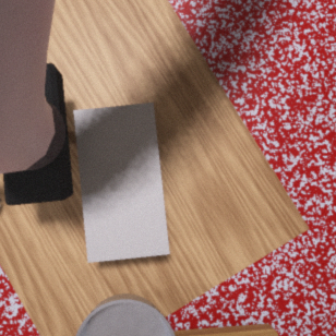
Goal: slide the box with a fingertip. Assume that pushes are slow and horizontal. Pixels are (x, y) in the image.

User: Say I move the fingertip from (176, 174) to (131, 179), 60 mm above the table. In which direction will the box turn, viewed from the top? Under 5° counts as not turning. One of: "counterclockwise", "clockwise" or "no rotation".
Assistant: no rotation
